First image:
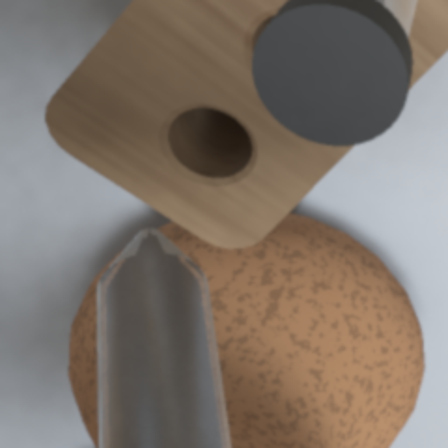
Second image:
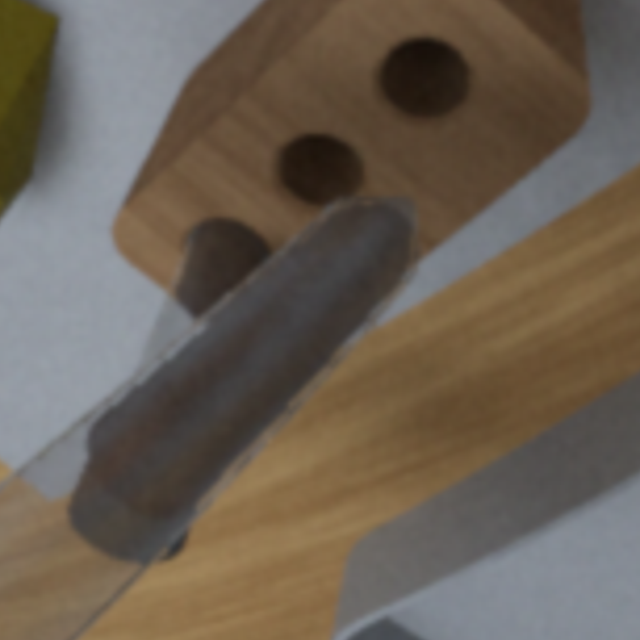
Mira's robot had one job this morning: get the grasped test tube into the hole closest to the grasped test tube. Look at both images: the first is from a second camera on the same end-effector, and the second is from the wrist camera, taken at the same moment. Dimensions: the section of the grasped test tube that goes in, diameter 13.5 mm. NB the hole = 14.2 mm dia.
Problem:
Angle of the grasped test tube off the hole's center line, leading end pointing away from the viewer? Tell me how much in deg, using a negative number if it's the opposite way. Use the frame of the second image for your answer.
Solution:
8
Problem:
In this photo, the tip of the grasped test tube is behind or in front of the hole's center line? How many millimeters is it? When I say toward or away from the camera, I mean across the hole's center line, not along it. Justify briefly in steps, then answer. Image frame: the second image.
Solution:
The second image: leading end at (404, 208), hole at (424, 82)
The first image: leading end at (150, 237), hole at (209, 146)
Let g be the gap along the axis, d the offset away from the second image's camera, and s the offset to the right in the second image
s ≈ -0.1 mm
In the second image it looks 16.5 mm out along the axis: 0.49 g + 0.87 d = 16.5
In the first image it looks 16.2 mm out along the axis: 0.48 g - 0.77 d + 0.42 s = 16.2
Solving: g = 33.8 mm, d = 0.0 mm
Answer: 0.0 mm
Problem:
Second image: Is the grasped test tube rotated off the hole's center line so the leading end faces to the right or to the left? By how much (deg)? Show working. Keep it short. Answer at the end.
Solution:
Leading end at (404, 208)
50 mm back along its center line: (208, 403)
If it were straight, that would be at (356, 497)
The difference has a component of 161.1 px to the left
At about 10.54 px/mm, that's 161.1 / 10.54 = 15.3 mm
Its rear end leans asin(15.3 / 50) = 18° that way, so its leading end points to the right
Answer: 18° right
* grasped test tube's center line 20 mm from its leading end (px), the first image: (157, 327)
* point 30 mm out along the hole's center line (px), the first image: (157, 224)
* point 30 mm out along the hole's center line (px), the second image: (408, 191)
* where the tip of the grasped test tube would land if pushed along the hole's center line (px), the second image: (424, 81)
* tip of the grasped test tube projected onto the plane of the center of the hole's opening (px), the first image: (209, 146)
